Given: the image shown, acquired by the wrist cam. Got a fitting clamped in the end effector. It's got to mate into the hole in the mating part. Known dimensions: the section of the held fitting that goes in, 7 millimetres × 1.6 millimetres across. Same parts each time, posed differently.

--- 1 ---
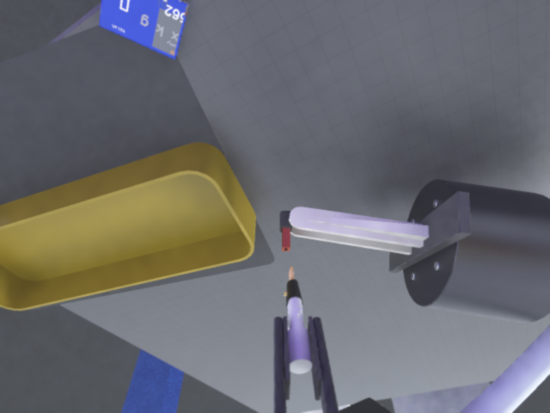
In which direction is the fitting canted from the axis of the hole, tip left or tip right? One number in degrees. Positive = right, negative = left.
-3

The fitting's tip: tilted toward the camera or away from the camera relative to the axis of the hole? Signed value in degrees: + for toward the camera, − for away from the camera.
-35

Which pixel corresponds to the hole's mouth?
(286, 249)

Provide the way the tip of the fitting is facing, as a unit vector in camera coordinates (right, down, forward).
[-0.03, -0.55, 0.83]

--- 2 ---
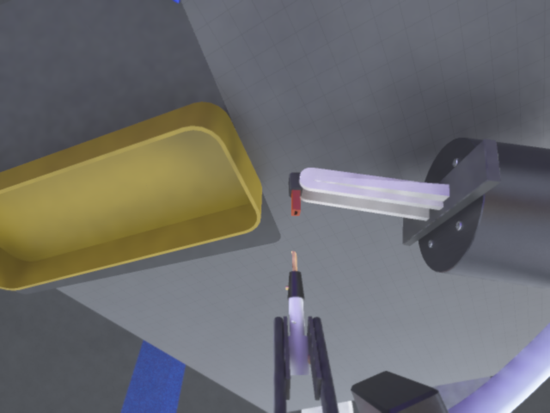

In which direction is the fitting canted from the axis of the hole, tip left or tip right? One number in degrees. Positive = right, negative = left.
-1

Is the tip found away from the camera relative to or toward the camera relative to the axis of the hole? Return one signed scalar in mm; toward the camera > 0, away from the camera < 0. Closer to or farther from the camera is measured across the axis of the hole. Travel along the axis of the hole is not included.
0.1

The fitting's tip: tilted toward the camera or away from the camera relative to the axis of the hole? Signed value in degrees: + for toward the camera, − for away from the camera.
-6

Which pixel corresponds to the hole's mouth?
(296, 212)

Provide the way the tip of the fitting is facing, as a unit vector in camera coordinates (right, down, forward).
[-0.01, -0.88, 0.47]

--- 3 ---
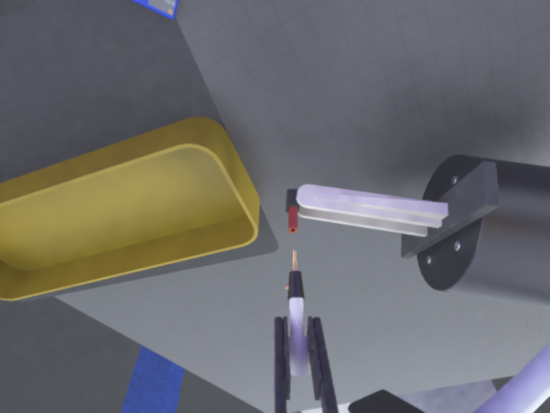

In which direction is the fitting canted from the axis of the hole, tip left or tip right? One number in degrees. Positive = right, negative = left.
-1

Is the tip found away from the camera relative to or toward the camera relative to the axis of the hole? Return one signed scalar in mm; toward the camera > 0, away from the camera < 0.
4.3

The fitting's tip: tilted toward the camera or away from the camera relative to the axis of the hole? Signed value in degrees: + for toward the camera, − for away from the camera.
-4

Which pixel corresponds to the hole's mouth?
(293, 230)

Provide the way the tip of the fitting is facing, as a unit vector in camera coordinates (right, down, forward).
[-0.01, -0.90, 0.43]

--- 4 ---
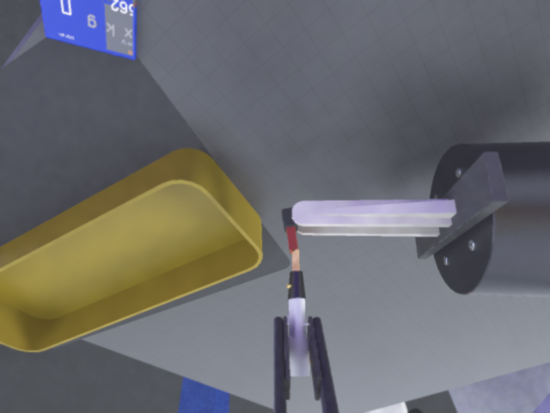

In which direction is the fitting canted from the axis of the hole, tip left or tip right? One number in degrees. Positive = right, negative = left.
7

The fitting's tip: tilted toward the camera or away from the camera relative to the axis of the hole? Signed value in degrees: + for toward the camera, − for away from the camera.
0

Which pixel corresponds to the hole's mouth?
(294, 251)

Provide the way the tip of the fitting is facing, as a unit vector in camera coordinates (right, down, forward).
[0.01, -0.93, 0.37]

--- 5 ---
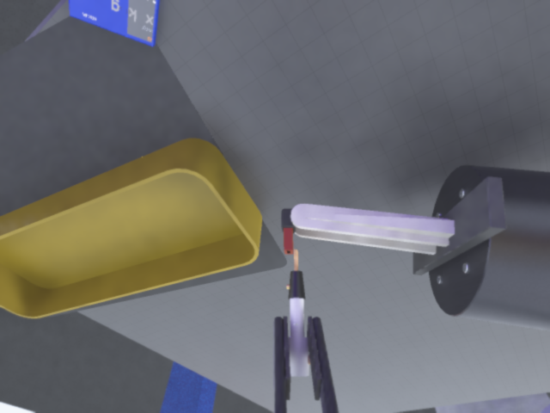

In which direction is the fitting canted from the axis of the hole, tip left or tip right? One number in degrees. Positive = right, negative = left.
0

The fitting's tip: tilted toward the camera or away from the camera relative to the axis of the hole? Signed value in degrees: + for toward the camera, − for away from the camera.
0

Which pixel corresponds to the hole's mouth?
(288, 252)

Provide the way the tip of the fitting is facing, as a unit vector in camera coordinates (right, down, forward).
[0.01, -0.93, 0.37]

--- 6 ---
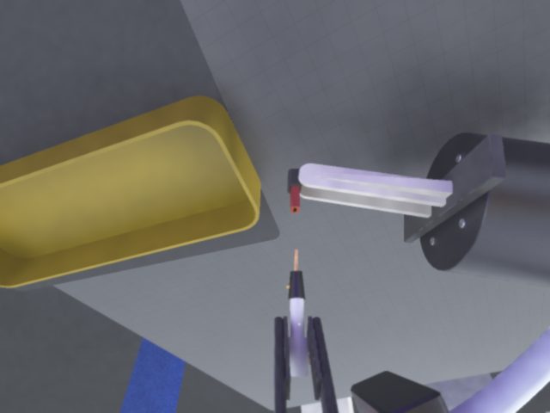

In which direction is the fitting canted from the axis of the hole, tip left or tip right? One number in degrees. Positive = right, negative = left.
0

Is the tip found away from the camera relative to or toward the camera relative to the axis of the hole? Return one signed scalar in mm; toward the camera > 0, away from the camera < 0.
0.0

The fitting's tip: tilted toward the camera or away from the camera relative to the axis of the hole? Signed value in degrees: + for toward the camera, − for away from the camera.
0

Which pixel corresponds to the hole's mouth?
(295, 209)

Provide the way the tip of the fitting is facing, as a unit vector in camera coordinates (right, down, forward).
[0.01, -0.93, 0.37]

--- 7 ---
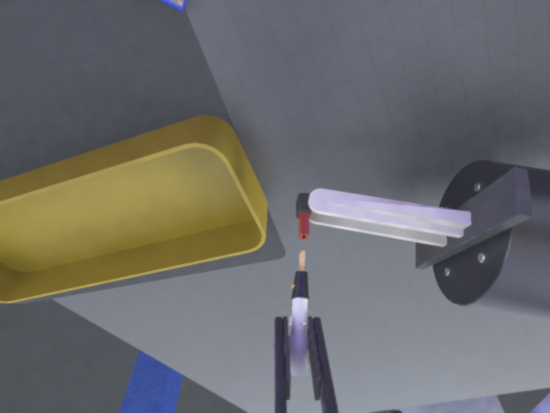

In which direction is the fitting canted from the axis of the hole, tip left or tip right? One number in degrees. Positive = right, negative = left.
3

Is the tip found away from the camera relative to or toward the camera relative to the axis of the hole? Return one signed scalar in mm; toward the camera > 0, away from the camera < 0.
-4.2

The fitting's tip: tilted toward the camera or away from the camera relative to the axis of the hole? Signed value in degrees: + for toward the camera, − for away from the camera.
-2

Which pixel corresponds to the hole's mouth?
(304, 236)

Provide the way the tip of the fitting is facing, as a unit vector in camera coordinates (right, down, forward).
[0.09, -0.91, 0.41]

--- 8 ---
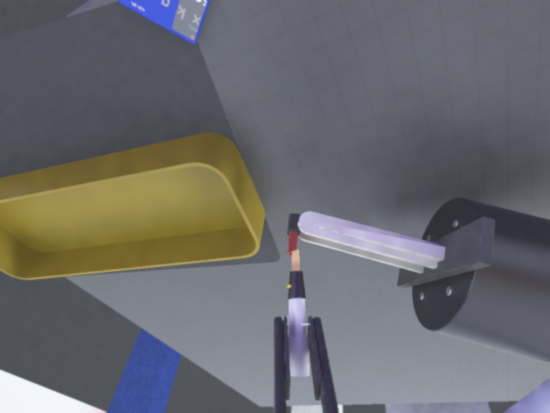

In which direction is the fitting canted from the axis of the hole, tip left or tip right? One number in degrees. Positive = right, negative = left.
-7

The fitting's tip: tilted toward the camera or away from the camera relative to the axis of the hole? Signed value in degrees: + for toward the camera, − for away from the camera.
-2

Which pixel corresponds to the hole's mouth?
(291, 254)

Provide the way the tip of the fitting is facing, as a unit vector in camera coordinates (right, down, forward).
[0.01, -0.93, 0.37]
